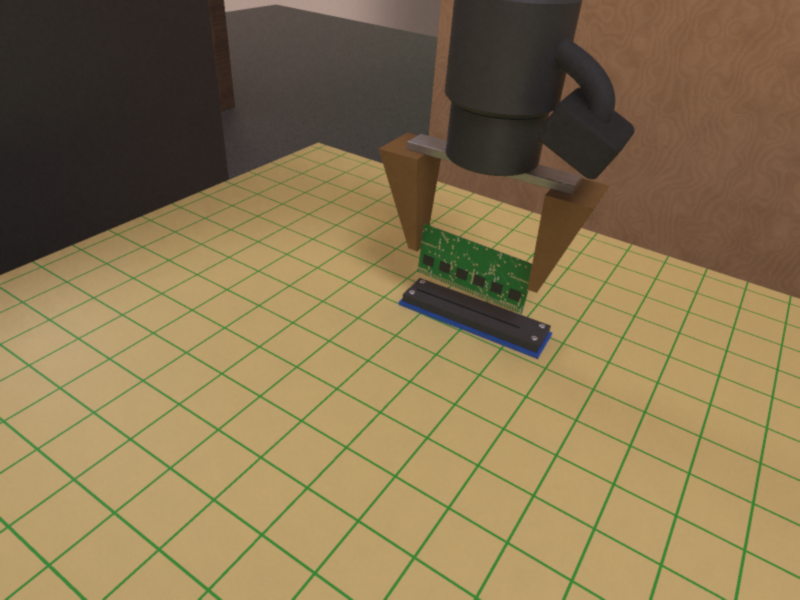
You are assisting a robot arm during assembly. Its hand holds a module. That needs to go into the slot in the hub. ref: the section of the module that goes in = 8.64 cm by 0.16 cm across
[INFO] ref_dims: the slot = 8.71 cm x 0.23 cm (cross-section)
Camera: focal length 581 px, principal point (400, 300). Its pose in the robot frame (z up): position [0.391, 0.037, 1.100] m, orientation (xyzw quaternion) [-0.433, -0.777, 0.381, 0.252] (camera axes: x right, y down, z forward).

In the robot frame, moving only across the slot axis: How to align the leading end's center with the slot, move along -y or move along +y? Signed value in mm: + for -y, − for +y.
-0.1
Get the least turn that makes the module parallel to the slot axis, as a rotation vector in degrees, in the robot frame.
[3, 0, 0]
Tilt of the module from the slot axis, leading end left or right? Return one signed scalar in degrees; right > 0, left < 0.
-2.4
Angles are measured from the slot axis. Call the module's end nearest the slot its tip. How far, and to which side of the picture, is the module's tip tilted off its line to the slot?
2.4° to the left
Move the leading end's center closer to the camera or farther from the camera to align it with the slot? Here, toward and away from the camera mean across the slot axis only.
farther
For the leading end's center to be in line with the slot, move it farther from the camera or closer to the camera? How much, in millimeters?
2.0 mm farther
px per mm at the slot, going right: 1.3
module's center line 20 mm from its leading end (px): (472, 270)
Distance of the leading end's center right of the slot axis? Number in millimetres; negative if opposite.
-0.8
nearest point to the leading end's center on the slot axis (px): (469, 290)
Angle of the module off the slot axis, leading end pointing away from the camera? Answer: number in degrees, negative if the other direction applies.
1.1
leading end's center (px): (467, 292)
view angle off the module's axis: 54.8°
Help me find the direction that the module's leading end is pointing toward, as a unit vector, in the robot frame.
[0.00, -0.05, -1.00]
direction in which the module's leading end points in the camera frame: [-0.10, 0.79, 0.60]
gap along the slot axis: 16.1 mm
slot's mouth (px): (466, 307)
